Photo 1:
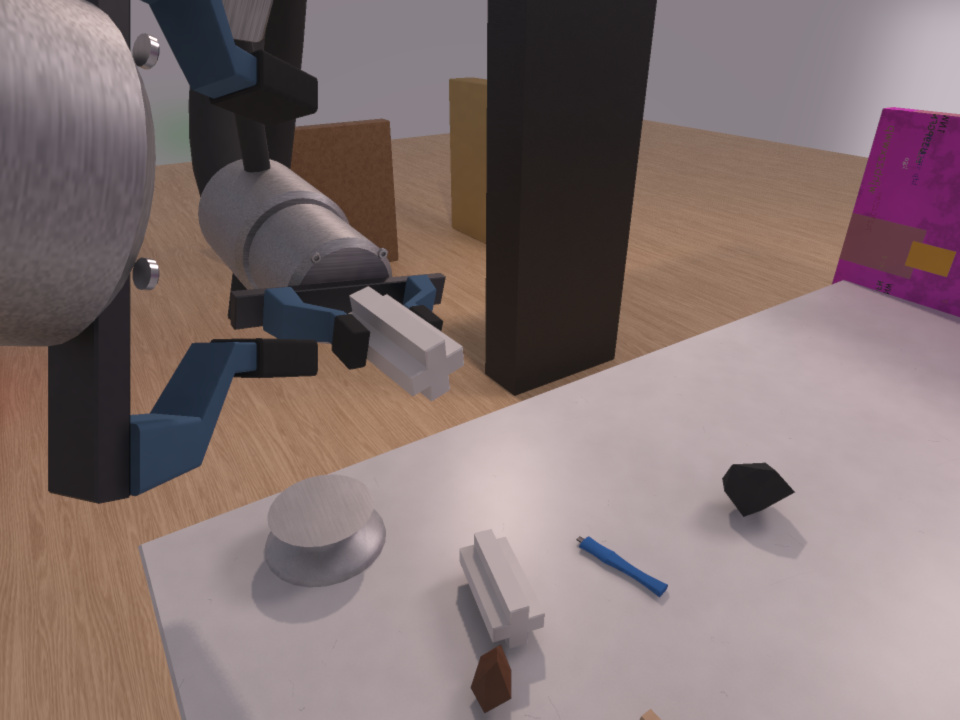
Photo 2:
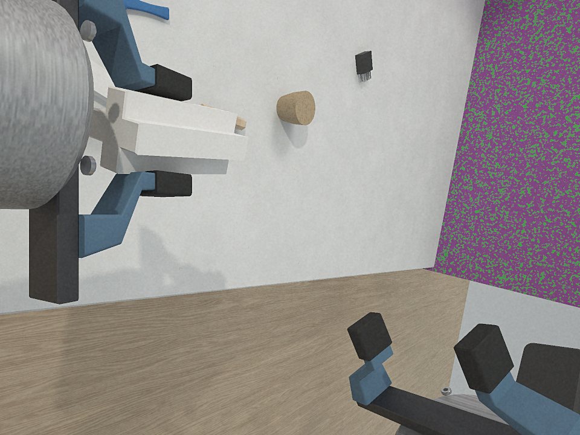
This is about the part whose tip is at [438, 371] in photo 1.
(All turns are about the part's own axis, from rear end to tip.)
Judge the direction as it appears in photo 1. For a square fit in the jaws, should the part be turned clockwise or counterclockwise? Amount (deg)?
clockwise, 18.2°
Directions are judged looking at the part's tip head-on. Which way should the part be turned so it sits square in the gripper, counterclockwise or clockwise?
clockwise
